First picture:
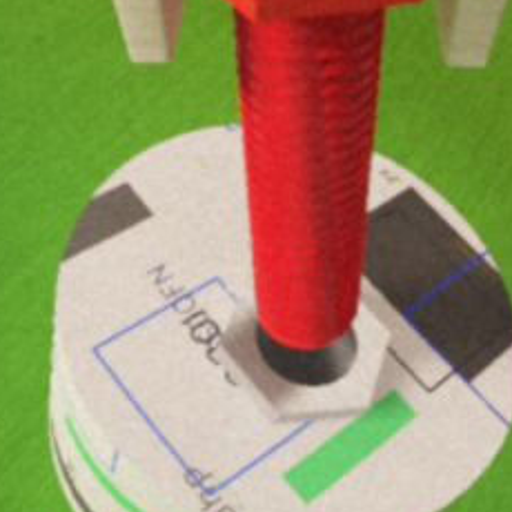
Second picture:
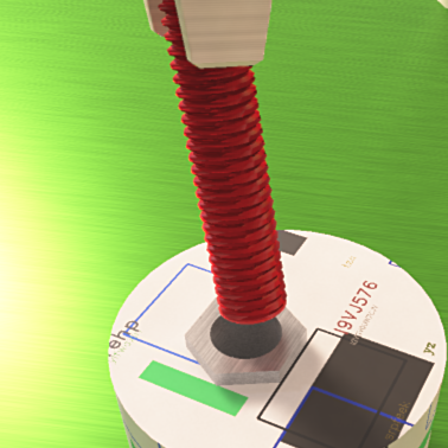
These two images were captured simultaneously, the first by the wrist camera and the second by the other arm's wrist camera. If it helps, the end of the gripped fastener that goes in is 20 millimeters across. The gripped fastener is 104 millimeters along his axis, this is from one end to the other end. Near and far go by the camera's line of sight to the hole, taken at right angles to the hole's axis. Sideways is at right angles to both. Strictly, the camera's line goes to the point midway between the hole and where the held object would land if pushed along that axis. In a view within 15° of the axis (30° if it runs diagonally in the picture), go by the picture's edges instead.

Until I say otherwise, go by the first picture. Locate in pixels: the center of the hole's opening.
(307, 339)
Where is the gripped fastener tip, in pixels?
(307, 305)
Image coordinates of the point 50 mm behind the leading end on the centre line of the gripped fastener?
(308, 133)
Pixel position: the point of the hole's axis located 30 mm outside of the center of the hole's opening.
(353, 255)
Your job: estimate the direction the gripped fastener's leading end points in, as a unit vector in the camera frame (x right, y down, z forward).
[-0.06, 0.68, 0.73]
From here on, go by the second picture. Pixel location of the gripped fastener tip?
(253, 307)
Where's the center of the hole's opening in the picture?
(246, 332)
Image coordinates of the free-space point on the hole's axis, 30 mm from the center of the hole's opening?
(240, 252)
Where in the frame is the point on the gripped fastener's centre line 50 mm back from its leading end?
(224, 136)
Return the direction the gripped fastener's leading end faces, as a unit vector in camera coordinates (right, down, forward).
[0.09, 0.83, 0.56]
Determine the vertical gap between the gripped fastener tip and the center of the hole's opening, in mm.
7 mm
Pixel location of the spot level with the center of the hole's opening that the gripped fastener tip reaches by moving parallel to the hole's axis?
(254, 324)
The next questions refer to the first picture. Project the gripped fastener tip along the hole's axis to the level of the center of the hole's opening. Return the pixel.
(297, 323)
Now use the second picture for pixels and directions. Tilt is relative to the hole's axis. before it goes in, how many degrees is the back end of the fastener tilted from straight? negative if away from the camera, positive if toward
-13.9°
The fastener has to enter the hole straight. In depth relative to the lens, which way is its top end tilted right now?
Away from the lens
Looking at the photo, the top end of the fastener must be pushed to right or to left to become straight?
right
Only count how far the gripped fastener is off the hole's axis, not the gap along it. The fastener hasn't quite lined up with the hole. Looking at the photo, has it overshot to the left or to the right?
It has overshot to the right.
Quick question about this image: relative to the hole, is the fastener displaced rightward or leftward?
It's displaced rightward.
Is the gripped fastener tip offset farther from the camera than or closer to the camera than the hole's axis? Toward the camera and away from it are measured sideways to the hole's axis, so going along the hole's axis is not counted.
Farther
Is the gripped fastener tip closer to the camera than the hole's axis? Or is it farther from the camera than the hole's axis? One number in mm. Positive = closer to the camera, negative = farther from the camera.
-3
